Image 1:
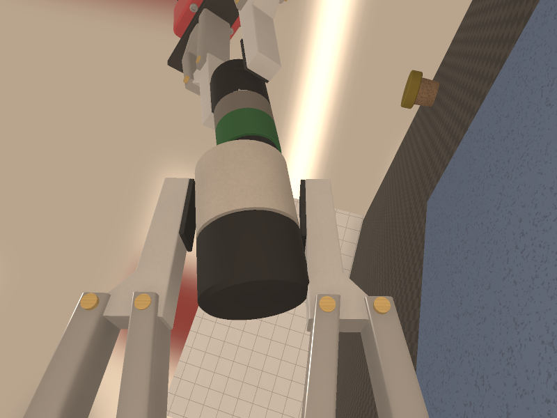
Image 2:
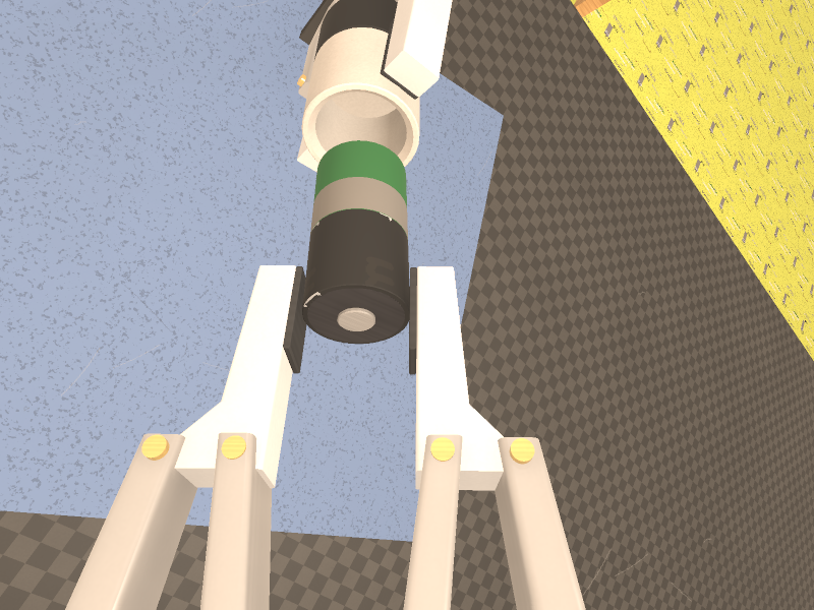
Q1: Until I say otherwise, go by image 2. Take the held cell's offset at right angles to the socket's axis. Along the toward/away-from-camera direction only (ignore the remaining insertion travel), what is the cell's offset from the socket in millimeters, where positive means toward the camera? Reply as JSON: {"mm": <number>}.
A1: {"mm": -5.5}
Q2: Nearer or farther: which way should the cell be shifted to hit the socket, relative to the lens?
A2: Nearer
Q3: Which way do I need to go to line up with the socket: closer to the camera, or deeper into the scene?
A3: Closer to the camera.
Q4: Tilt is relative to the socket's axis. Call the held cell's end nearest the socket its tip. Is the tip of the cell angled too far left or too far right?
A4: Too far left
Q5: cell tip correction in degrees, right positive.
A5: 2
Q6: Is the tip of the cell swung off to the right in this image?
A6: No.
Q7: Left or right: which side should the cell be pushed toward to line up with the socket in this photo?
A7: left
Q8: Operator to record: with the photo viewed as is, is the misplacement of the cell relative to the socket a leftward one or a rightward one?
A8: Rightward
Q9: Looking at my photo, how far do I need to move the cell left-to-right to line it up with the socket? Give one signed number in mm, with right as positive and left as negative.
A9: -1.4 mm
